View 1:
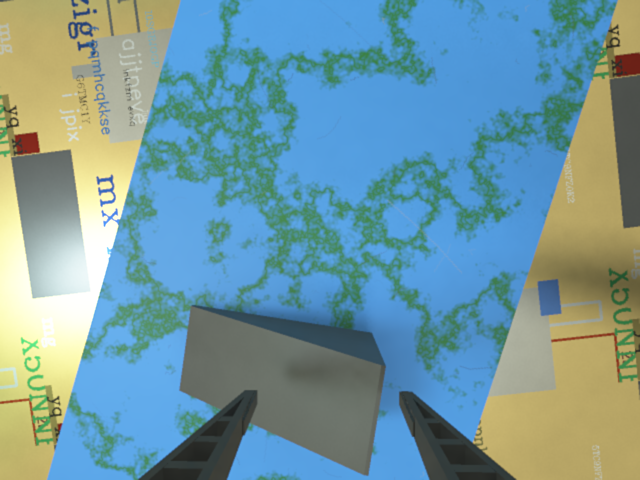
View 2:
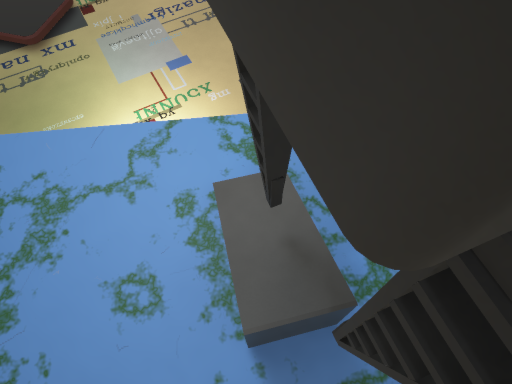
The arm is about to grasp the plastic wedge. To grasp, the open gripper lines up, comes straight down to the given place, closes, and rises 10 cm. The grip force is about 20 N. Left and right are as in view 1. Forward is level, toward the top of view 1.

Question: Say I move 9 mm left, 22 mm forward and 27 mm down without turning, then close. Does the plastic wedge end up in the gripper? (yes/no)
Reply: no

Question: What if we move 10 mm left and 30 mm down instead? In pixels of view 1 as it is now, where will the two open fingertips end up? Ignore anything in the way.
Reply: [249, 367] and [366, 368]
